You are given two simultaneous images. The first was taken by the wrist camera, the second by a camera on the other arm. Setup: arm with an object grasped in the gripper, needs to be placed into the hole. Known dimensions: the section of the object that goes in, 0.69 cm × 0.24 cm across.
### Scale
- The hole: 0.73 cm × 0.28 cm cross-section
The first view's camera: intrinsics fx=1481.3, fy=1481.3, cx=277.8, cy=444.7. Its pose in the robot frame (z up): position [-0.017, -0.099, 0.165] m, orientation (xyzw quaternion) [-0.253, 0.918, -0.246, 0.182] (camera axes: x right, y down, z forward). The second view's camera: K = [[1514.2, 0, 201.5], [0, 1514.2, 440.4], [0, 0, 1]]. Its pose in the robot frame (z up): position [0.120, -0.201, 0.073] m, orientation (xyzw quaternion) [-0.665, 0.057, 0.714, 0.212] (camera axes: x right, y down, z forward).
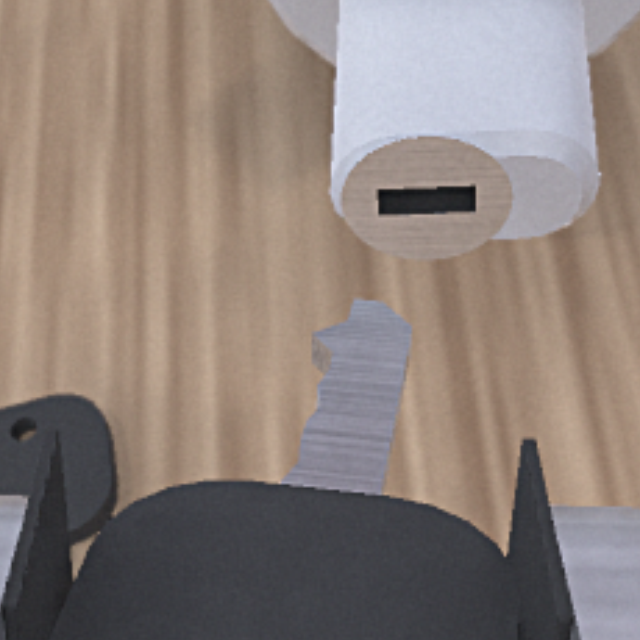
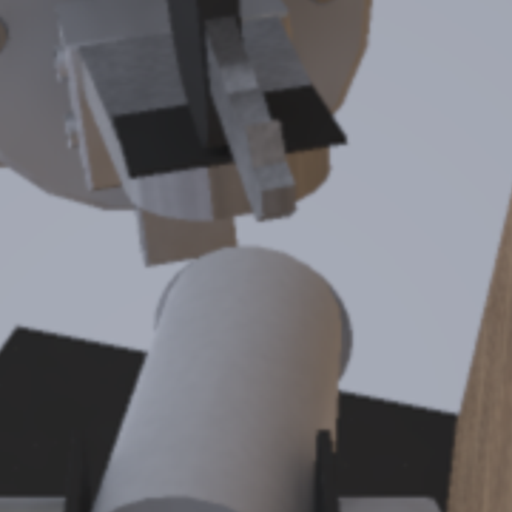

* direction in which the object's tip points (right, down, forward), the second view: [0.16, 0.64, -0.75]
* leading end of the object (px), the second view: [278, 200]
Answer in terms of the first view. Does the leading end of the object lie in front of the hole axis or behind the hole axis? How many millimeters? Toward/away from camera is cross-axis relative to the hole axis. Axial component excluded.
behind, 0.5 mm
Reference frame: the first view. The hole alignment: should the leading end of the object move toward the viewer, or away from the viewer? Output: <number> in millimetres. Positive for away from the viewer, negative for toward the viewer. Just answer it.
-0.5
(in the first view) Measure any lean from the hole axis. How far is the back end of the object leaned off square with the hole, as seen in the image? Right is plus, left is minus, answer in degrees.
-6°
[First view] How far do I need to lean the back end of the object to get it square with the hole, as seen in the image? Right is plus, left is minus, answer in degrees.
6°
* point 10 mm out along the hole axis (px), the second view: [271, 261]
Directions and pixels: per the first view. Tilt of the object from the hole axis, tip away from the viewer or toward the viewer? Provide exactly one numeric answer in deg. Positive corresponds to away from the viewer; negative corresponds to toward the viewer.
18
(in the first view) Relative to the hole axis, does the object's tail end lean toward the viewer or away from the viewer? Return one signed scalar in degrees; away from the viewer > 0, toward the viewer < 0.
-18
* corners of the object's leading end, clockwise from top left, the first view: [353, 298], [382, 301], [381, 330], [352, 327]
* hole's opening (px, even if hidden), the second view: [252, 336]
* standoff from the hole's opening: 11.0 mm
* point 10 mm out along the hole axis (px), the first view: [426, 300]
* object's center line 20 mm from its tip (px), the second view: [228, 66]
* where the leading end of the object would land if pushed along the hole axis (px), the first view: [370, 205]
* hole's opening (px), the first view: [426, 200]
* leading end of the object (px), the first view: [367, 314]
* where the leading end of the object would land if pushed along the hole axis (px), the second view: [258, 279]
